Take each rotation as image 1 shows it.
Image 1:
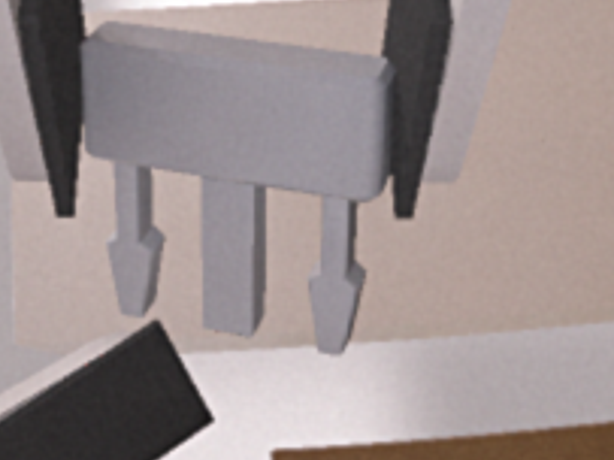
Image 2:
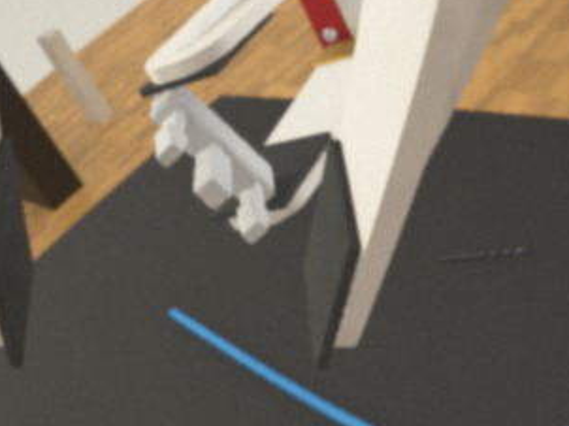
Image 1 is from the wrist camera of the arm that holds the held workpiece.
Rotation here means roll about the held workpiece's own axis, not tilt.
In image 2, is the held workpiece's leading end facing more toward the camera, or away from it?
toward
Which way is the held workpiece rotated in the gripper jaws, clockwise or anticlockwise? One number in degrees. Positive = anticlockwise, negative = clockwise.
-18
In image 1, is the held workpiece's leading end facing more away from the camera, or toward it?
away
